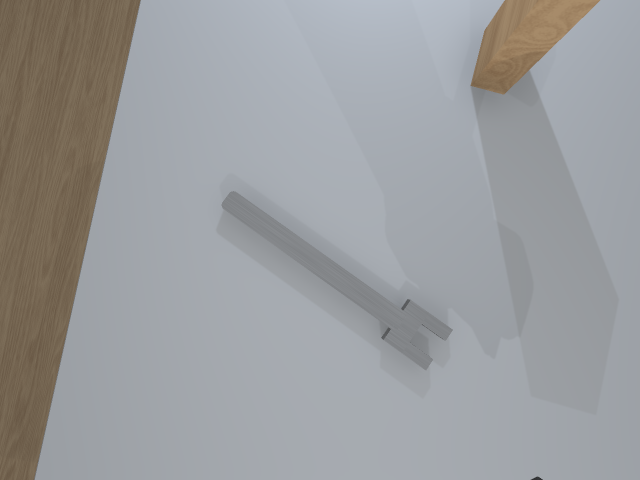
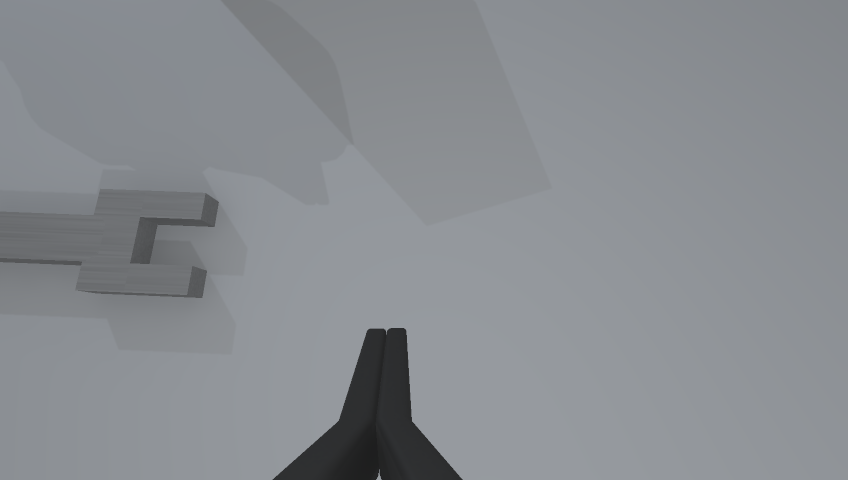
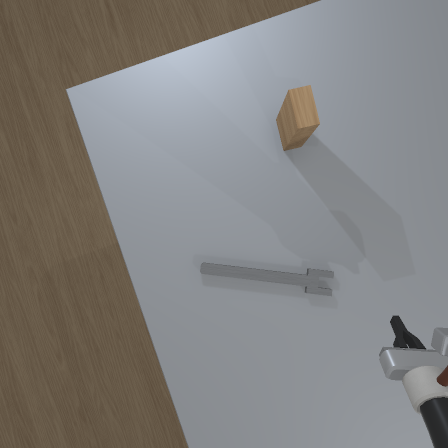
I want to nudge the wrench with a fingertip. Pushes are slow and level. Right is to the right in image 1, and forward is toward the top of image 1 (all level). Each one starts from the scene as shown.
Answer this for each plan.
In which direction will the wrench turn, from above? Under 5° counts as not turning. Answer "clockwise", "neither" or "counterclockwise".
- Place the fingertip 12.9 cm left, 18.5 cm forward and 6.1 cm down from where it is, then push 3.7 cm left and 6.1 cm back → counterclockwise
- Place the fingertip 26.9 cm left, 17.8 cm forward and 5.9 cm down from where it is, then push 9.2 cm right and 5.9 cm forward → clockwise
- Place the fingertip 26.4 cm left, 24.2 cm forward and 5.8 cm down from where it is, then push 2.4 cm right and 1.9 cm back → neither
